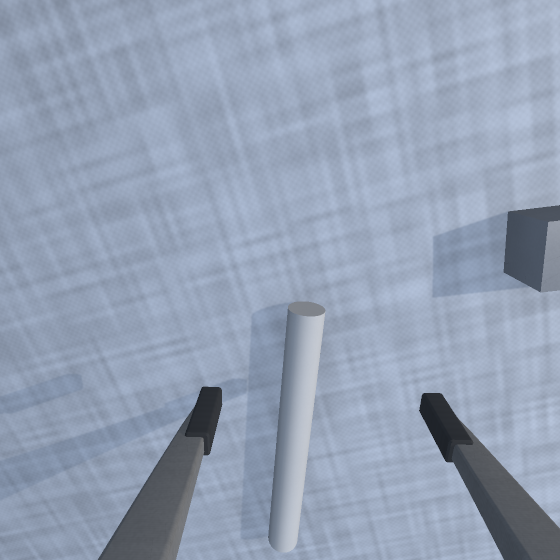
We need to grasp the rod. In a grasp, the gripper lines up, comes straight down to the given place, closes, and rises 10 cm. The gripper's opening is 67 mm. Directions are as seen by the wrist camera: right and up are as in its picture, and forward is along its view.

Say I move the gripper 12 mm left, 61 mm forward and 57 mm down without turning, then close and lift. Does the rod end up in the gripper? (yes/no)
no

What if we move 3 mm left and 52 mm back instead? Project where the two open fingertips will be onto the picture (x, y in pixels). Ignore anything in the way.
(164, 476) and (503, 486)

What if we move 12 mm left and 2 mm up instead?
(187, 389) and (384, 394)
